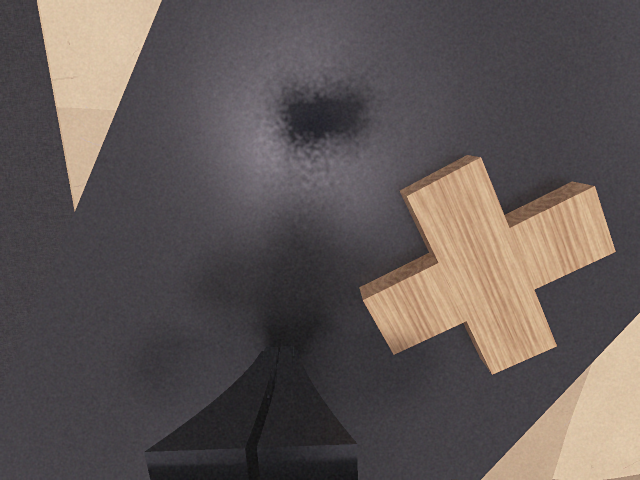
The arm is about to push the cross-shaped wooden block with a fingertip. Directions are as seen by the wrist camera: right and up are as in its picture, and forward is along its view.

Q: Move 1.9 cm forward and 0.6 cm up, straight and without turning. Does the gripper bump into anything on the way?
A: Yes
